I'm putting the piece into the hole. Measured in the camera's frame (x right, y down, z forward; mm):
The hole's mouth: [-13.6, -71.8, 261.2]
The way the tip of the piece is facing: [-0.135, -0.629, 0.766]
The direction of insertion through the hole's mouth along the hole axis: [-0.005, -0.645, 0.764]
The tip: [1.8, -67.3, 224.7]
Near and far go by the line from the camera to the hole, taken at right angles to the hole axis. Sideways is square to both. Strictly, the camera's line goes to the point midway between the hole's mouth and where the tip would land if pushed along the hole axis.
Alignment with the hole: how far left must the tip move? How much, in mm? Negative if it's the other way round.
14.4
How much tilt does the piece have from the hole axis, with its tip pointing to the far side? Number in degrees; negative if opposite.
1
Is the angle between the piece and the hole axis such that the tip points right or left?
left
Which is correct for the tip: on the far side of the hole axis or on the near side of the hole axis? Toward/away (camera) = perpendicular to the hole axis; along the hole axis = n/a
near side
